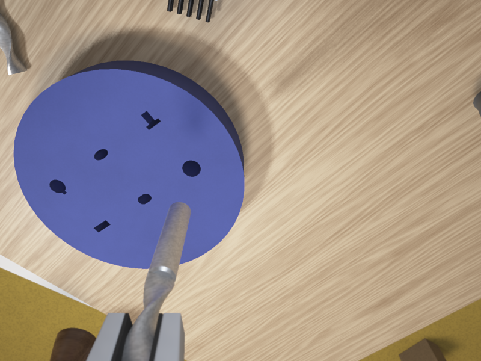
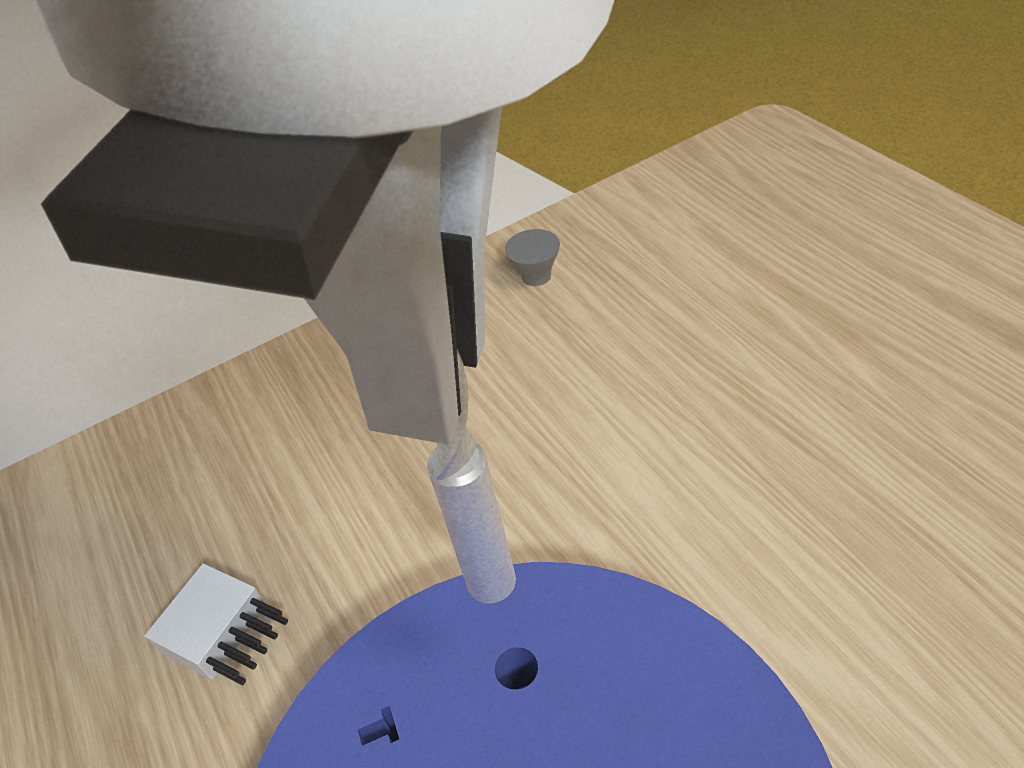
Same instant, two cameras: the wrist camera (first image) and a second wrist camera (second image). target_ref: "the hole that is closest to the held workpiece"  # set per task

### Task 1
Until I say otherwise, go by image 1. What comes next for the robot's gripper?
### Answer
It's lined up and straight, so guide it straight in.
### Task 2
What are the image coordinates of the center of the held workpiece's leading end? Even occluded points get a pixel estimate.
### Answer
(180, 210)
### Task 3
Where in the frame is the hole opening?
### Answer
(191, 168)
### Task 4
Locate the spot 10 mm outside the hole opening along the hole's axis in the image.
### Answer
(189, 176)
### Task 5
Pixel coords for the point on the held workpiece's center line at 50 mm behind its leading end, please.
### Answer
(157, 291)
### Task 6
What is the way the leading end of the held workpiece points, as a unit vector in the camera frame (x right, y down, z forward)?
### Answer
[0.00, -0.49, 0.87]
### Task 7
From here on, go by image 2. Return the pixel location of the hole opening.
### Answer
(516, 668)
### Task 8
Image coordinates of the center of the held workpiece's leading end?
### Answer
(491, 583)
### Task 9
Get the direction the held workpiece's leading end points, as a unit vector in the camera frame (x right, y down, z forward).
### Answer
[0.13, 0.67, 0.73]
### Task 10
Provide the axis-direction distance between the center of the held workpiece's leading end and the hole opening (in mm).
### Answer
43 mm
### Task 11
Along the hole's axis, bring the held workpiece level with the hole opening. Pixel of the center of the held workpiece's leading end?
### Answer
(516, 668)
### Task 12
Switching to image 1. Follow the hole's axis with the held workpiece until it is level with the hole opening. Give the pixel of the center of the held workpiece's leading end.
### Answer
(191, 168)
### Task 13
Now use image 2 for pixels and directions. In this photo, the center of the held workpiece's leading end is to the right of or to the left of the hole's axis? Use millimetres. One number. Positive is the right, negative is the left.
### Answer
0
